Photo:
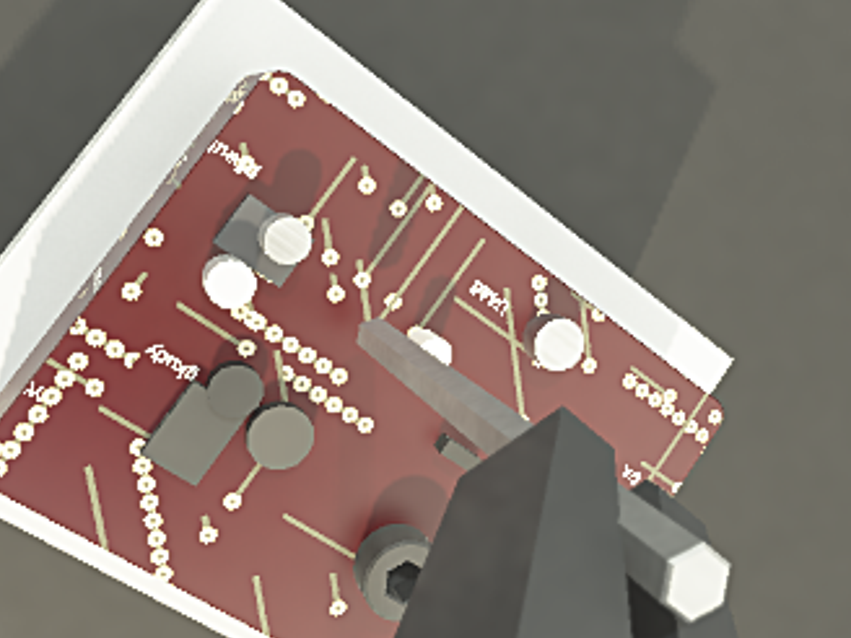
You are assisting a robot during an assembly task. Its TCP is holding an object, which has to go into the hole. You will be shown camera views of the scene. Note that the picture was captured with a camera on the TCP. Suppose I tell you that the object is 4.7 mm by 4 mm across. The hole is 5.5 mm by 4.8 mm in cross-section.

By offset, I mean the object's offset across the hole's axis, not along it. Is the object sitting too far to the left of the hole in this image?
Yes
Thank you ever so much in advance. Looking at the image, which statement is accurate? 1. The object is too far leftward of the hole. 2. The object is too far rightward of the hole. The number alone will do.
1
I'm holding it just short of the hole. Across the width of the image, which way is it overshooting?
To the left.
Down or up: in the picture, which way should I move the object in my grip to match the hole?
down
